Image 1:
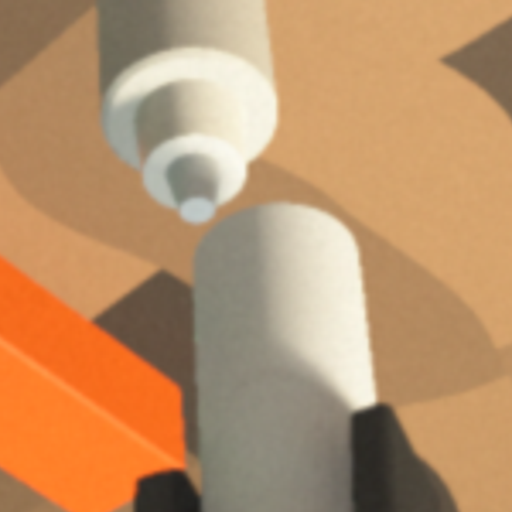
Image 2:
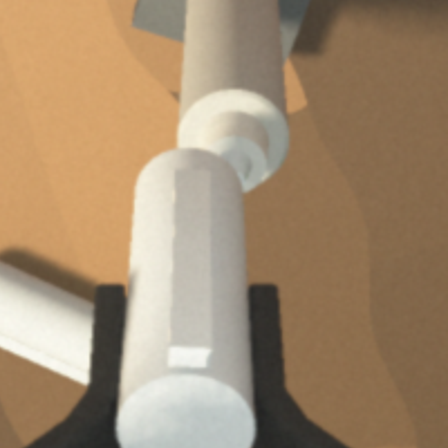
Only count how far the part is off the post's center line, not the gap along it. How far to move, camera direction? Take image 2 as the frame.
2.0 mm away from the camera.

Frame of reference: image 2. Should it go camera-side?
No.

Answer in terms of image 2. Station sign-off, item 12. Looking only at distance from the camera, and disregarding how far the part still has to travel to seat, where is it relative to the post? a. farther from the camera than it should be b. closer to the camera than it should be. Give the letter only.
b

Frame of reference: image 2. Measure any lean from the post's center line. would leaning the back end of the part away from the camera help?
no

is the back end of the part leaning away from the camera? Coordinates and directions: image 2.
yes

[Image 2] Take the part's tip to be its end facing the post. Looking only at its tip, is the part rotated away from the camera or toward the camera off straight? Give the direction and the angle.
Toward the camera, 2°

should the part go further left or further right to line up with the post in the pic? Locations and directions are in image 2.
further right
